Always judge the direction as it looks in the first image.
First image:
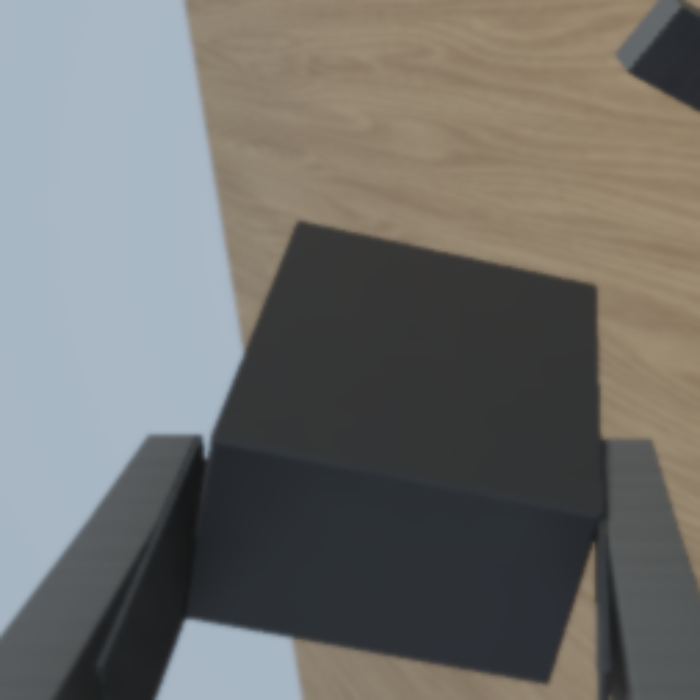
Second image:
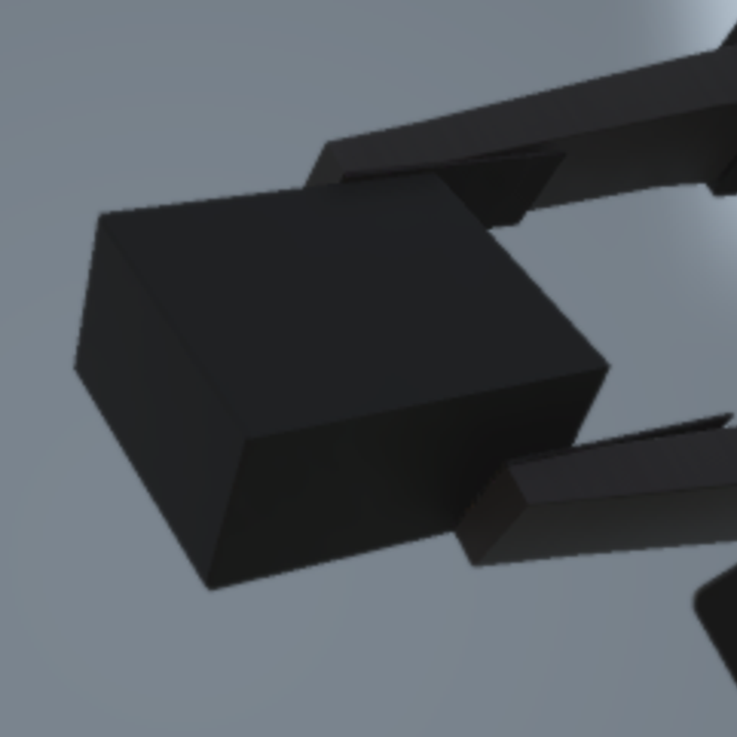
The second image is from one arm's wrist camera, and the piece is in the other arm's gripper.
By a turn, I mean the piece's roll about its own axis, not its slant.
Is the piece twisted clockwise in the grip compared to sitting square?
Yes

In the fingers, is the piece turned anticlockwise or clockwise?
Clockwise
